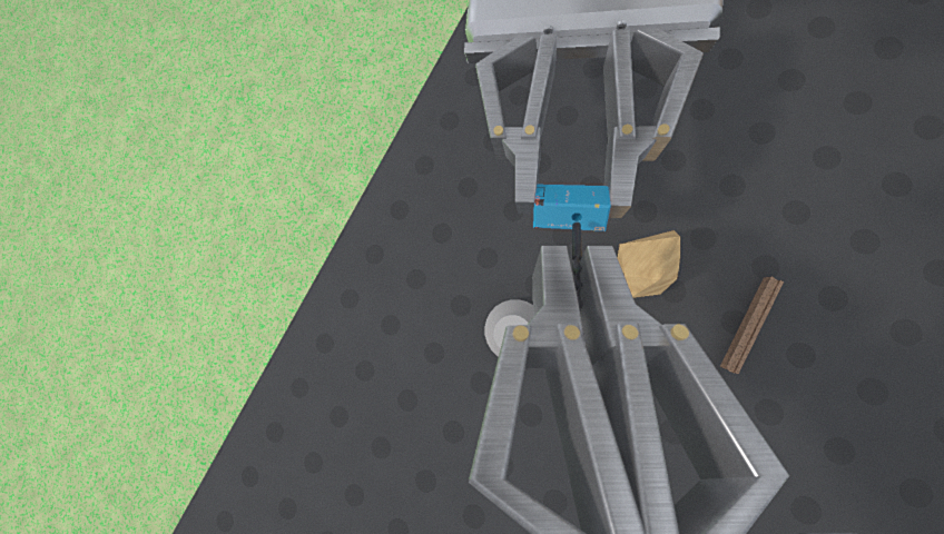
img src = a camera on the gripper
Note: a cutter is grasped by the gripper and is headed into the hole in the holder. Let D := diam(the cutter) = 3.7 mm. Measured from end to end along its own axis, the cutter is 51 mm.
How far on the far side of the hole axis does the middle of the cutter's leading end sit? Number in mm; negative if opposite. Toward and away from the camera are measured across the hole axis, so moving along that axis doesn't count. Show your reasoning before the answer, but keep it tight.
Leading end at (576, 224), hole at (576, 217)
Gap along the axis ≈ 8.3 mm
Pushed straight in, it lands at (576, 214)
Its miss has a component of 2.8 px closer to the camera
Scale that way ≈ 1.86 px/mm
Offset = 2.8 / 1.86 = 1.5 mm
Answer: -1.5
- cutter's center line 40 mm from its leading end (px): (577, 289)
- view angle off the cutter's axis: 34 degrees
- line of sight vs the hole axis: 33 degrees
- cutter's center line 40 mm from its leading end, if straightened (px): (577, 289)
